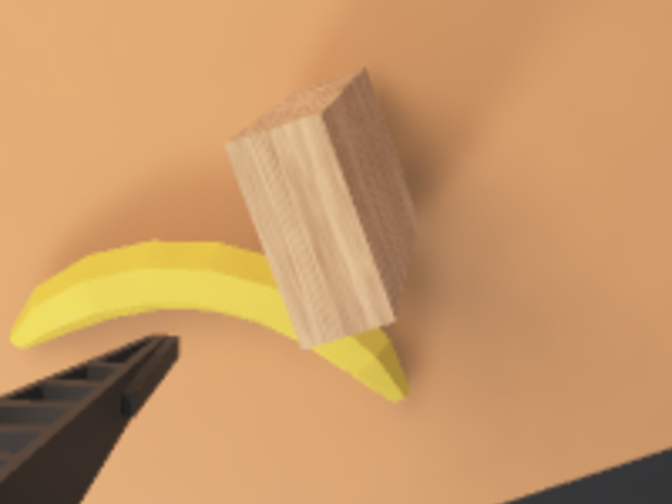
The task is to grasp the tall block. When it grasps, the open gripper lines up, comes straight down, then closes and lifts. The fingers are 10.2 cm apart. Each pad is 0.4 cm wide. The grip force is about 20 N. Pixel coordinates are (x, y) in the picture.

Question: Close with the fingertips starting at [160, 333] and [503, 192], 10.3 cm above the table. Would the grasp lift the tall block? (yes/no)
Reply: no
